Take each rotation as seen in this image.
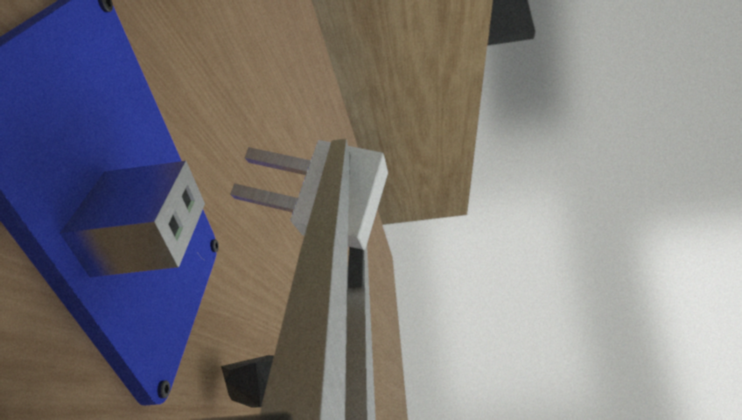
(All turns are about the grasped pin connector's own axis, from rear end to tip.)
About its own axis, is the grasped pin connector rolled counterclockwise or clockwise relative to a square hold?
Counterclockwise
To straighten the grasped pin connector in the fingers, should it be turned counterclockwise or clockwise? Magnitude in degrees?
Clockwise, 30 deg
